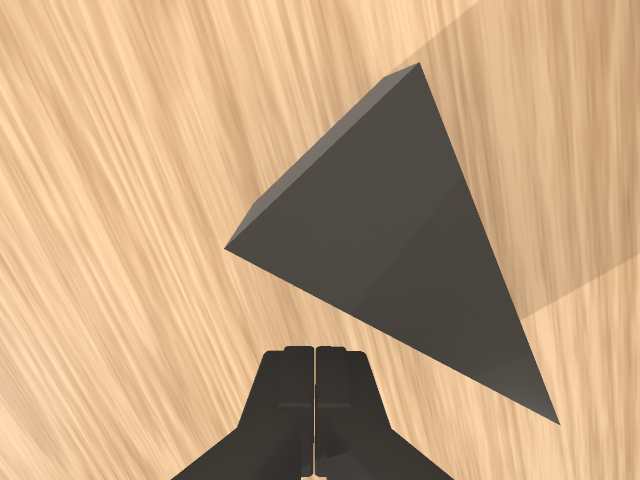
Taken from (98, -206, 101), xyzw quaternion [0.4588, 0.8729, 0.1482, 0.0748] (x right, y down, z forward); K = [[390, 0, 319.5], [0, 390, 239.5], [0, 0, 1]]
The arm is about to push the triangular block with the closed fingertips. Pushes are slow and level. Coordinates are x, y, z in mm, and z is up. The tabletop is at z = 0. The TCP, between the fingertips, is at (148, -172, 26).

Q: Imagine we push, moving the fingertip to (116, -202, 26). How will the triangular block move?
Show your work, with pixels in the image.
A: The push goes from (314, 377) to (279, 195).
In the image, it goes mostly up.
The center of mass is at (393, 235). Projected to the push's height, it's at (400, 248).
The push's line passes left of the center of mass.
Pushing up, left of the center of mass, turns it clockwise.
Answer: It slides, and turns clockwise by about 30° (seen from above).

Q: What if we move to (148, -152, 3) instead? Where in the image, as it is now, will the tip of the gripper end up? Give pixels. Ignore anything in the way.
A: (371, 359)

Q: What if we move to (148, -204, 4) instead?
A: (219, 269)
